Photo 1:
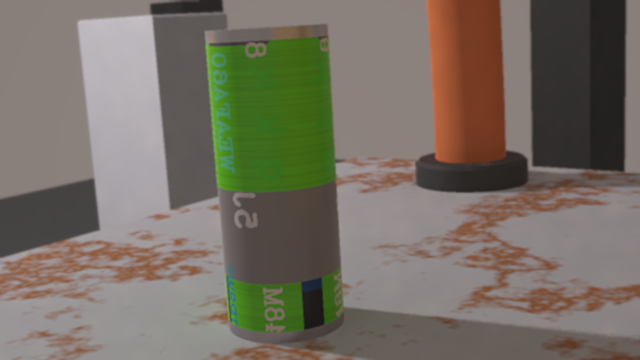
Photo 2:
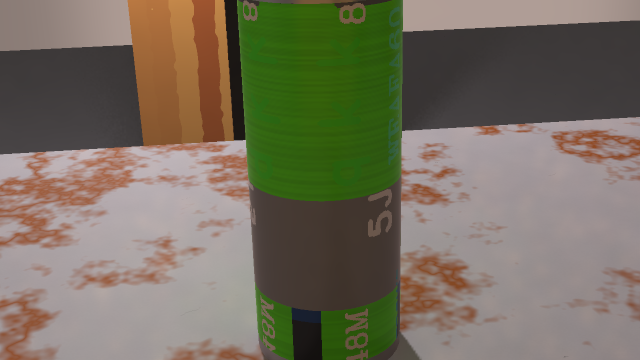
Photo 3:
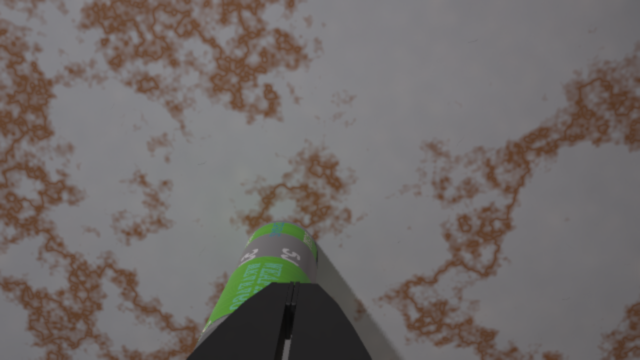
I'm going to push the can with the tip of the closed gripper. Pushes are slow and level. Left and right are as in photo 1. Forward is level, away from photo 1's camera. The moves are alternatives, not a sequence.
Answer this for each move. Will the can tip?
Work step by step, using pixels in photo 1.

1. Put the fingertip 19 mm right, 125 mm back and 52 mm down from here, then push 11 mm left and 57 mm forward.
Center of mass: [277, 179]
Path: [289, 51] to [269, 48]
The push is 125 mm up, and the edge of the base is 26 mm past the center of mass.
Tipping takes table friction over about 0.2, and most tables have more.
Answer: Yes.

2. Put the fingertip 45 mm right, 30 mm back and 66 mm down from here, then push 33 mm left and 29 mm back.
Center of mass: [277, 179]
Path: [354, 72] to [281, 80]
The push is 111 mm up, and the edge of the base is 26 mm past the center of mass.
Tipping takes table friction over about 0.2, and most tables have more.
Answer: Yes.
